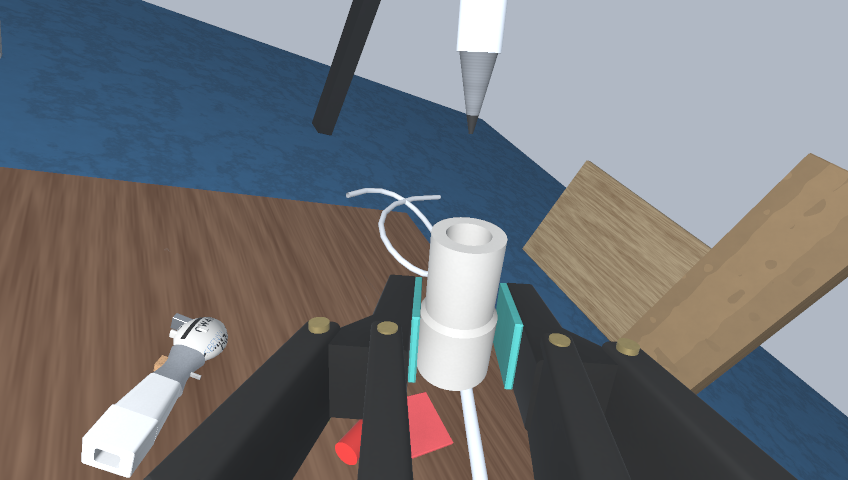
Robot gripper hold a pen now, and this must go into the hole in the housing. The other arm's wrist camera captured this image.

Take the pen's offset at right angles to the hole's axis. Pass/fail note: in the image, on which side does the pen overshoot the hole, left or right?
Left

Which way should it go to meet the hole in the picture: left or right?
Right

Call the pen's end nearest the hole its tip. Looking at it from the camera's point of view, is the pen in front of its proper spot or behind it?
front

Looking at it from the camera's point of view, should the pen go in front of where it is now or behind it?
behind

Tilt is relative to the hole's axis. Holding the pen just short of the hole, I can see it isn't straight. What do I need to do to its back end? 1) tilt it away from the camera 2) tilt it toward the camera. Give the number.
2

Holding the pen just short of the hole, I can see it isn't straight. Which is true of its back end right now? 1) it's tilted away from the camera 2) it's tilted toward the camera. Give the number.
1
